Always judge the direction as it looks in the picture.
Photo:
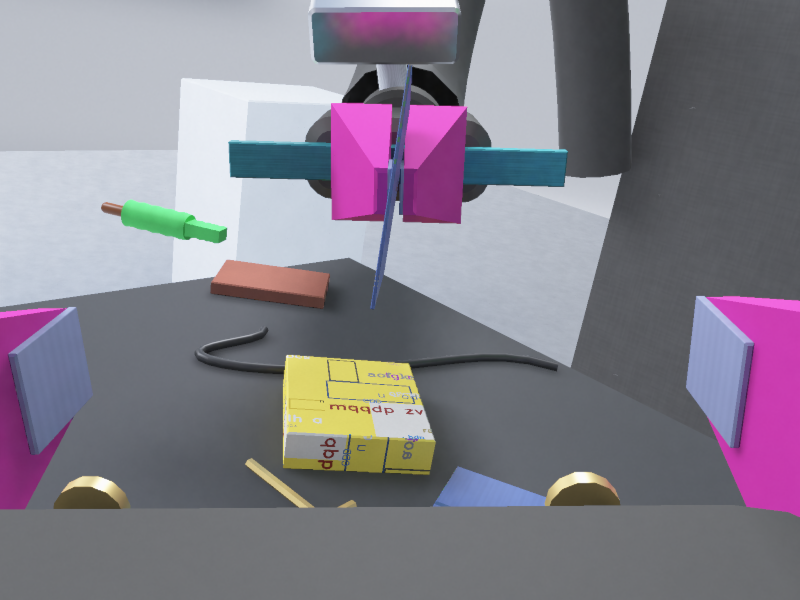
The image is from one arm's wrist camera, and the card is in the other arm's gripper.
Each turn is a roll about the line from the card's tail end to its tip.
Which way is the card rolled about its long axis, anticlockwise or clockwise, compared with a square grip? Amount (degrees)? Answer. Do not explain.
7 degrees clockwise
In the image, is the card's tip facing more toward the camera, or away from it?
toward
